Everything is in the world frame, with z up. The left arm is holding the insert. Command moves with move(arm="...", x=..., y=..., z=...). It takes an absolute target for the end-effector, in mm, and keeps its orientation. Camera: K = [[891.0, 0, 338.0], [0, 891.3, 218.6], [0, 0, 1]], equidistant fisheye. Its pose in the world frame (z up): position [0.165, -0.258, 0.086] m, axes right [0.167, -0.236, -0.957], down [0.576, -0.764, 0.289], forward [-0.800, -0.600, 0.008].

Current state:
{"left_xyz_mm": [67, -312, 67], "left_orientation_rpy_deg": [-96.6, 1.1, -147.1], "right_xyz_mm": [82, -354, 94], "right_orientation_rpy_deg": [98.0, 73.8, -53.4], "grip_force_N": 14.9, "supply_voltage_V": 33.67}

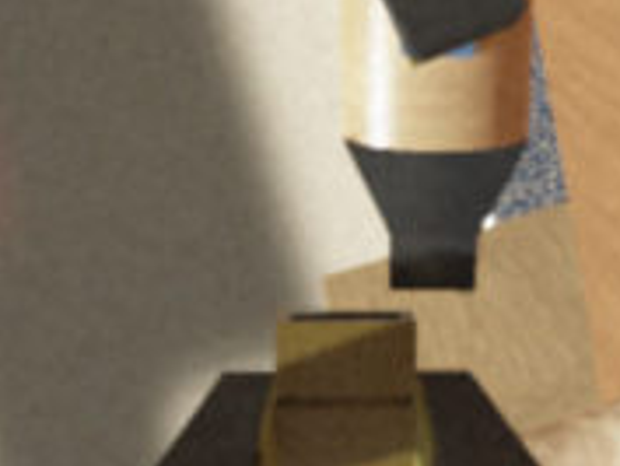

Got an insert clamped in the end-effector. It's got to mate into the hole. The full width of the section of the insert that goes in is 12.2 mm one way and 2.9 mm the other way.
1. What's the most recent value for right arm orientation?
[98.0, 73.8, -53.4]

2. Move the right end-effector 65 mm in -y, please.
move(arm="right", x=82, y=-419, z=94)
